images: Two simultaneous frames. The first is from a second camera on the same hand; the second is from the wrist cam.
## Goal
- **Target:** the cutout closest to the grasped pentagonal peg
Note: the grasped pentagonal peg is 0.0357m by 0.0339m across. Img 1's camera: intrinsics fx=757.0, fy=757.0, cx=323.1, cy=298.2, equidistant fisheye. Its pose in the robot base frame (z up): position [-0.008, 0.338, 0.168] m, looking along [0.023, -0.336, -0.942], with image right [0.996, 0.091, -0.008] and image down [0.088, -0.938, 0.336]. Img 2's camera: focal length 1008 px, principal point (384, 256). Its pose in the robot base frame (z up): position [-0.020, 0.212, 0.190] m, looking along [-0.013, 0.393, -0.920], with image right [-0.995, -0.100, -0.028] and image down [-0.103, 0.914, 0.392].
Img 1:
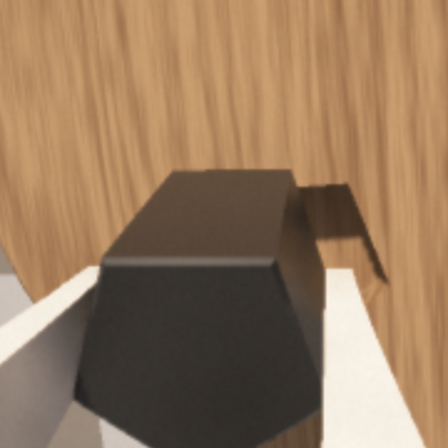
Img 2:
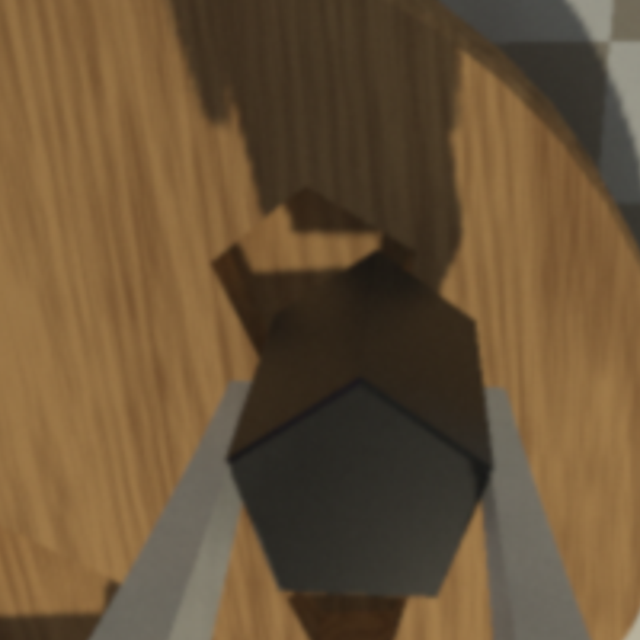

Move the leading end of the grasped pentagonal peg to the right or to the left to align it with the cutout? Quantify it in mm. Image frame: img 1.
13 mm right
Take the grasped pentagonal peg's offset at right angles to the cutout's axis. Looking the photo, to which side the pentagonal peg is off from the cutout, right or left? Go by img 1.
Left
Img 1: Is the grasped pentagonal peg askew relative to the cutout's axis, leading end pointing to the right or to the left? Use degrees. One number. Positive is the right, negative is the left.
-1
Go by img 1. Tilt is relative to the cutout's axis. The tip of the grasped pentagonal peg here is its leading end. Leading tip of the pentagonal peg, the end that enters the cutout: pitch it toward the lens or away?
Away
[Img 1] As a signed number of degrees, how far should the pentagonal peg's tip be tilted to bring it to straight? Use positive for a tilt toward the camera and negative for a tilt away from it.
-3°
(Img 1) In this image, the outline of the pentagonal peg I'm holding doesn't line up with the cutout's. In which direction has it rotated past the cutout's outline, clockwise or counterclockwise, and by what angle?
Clockwise, 5°.
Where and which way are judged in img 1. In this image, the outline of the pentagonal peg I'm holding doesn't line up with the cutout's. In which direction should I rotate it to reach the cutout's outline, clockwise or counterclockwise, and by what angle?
Counterclockwise, 5°.
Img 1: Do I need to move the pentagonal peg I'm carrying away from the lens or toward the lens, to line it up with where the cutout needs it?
I need to move it away from the lens.
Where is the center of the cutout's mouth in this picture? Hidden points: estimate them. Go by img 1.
(296, 265)
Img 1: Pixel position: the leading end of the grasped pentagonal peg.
(234, 246)
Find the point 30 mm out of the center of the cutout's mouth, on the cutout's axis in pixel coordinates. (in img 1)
(288, 318)
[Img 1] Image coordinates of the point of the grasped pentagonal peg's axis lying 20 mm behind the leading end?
(221, 285)
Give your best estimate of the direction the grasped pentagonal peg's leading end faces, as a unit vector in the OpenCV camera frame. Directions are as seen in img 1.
[0.00, -0.38, 0.92]
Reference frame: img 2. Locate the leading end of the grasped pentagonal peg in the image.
(374, 345)
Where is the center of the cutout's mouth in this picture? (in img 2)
(315, 288)
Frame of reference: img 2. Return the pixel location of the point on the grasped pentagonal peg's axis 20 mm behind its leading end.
(369, 398)
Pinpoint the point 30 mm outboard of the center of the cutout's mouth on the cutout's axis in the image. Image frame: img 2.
(298, 368)
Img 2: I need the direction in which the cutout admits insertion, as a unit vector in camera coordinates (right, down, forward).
[0.03, -0.39, 0.92]
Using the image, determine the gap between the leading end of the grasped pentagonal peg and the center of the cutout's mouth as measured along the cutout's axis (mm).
9
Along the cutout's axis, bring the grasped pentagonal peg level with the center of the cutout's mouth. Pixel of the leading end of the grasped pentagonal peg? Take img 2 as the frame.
(376, 321)
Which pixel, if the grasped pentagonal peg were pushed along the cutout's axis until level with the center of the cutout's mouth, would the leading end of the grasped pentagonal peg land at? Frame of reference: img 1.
(240, 233)
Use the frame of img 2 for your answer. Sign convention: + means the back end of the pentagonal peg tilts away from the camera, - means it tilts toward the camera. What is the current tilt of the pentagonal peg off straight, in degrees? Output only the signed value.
-3
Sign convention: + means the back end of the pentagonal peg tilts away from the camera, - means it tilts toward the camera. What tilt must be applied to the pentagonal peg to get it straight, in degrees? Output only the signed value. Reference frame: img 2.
+3
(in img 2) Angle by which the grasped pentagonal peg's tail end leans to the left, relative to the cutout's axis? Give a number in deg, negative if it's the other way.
1
